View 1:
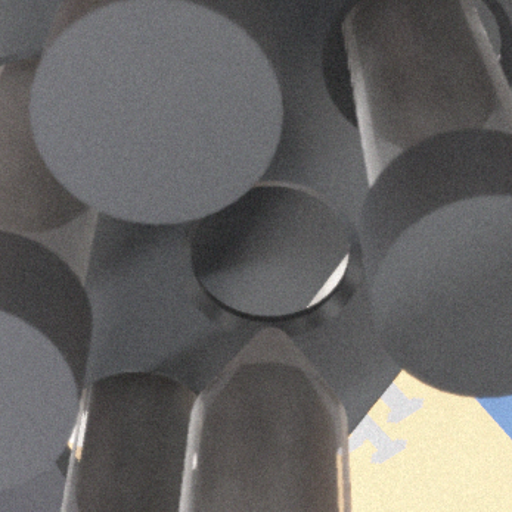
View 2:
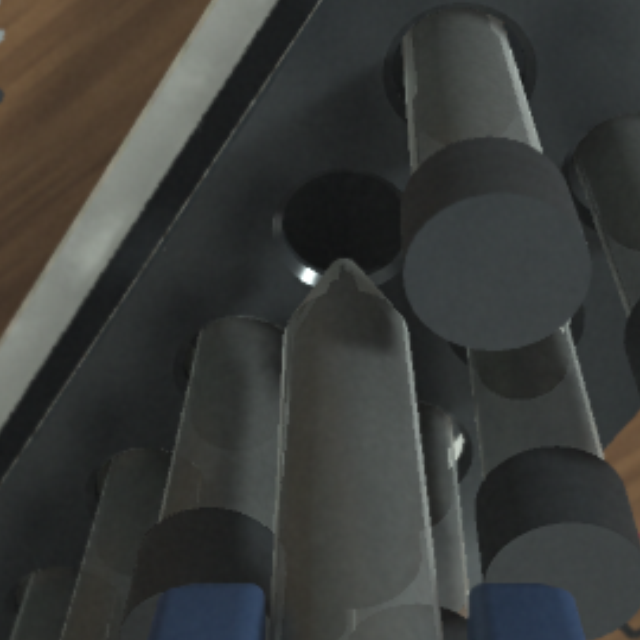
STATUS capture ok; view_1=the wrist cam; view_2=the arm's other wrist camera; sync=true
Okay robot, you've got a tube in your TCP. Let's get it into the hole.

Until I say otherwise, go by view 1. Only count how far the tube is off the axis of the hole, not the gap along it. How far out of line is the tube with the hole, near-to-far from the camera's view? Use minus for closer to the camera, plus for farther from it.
+1.6 mm
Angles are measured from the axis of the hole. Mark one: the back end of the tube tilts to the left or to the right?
left
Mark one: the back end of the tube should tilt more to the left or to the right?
right
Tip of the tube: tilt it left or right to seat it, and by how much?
Left by 2°
